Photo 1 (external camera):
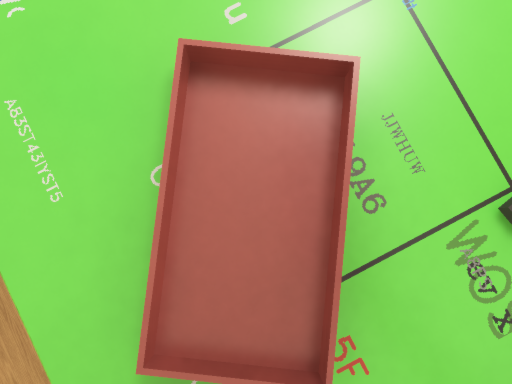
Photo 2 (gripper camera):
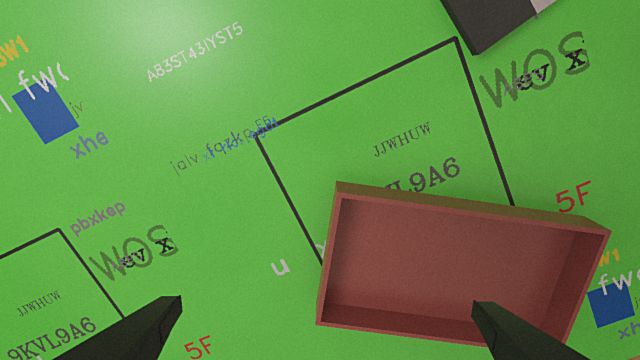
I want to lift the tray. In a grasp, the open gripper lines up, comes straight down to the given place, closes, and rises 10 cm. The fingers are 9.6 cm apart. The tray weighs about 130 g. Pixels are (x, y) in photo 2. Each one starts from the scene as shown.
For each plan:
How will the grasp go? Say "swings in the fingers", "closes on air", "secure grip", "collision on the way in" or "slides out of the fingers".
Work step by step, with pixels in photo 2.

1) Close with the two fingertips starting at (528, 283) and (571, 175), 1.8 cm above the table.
Way in: clear.
The fingers overlap it by 1.2 cm from their tips.
Width at the pads: 0.3 cm
Once gripped, the pads press on it head-on.
Weight: about 130 g
Center of mass: (447, 266), 8.9 cm horizontally from the middle of where it's gripped
The pads can hold that.
Answer: secure grip

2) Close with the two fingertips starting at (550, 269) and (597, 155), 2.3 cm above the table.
Way in: clear.
The fingers overlap it by 0.7 cm from their tips.
Width at the pads: 0.4 cm
Once gripped, the pads press on it head-on.
Weight: about 130 g
Center of mass: (447, 266), 9.7 cm horizontally from the middle of where it's gripped
The pads can hold that.
Answer: secure grip

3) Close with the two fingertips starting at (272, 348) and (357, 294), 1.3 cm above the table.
Way in: clear.
The fingers overlap it by 1.7 cm from their tips.
Width at the pads: 1.0 cm
Once gripped, the pads press on it about 20° from head-on.
Weight: about 130 g
Center of mass: (447, 266), 10.9 cm horizontally from the middle of where it's gripped
The pads can hold that.
Answer: secure grip

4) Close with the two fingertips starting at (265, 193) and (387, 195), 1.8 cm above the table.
Way in: a finger hits the tray at (390, 203).
Answer: collision on the way in

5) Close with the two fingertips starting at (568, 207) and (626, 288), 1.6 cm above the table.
Way in: clear.
The fingers overlap it by 1.4 cm from their tips.
They meet a corner or a slope.
That's too steep for friction to hold.
Answer: slides out of the fingers

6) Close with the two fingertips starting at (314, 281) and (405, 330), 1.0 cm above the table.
Way in: clear.
The fingers overlap it by 2.0 cm from their tips.
They meet a corner or a slope.
That's too steep for friction to hold.
Answer: slides out of the fingers
